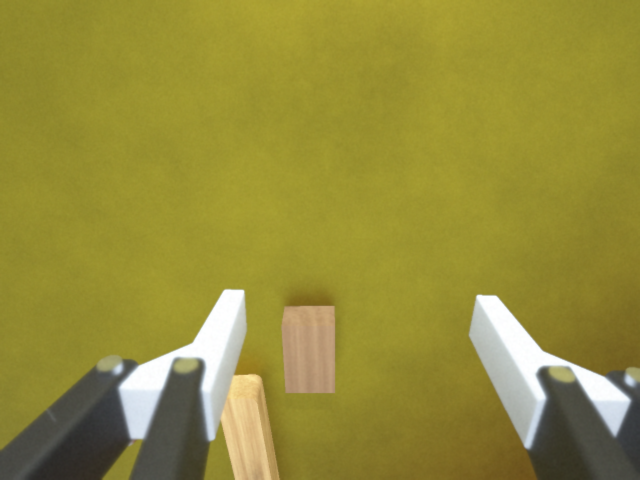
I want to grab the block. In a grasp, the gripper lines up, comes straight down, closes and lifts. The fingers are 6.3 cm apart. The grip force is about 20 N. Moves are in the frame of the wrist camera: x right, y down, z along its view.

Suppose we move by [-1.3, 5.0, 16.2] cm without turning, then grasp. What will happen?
It's held firmly, and lifts cleanly.

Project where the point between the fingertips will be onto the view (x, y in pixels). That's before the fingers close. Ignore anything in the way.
[315, 347]

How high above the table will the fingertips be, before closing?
1.2 cm

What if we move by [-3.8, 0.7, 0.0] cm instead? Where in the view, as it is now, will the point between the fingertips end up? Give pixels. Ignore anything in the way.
[222, 339]

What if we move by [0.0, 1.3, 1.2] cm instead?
[355, 351]
